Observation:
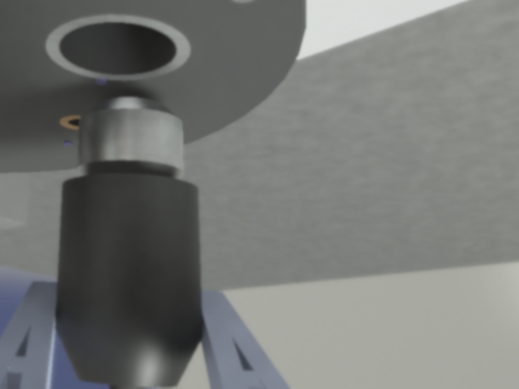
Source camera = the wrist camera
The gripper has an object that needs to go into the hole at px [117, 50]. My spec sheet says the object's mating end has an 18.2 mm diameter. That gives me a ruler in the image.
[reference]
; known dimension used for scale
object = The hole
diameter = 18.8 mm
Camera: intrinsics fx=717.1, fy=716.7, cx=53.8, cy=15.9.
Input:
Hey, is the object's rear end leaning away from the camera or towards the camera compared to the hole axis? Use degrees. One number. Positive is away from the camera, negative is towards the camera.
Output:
+5.2
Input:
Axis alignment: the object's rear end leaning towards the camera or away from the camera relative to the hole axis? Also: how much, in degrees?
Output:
Away, 5.2 deg
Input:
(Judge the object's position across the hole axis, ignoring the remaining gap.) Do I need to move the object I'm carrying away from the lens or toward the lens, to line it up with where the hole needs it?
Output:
I need to move it toward the lens.
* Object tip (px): (130, 108)
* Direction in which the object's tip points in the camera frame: [0.05, -0.91, 0.41]
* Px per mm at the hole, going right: 6.3
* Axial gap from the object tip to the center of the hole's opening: 2.9 mm
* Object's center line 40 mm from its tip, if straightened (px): (125, 356)
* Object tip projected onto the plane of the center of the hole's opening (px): (130, 93)
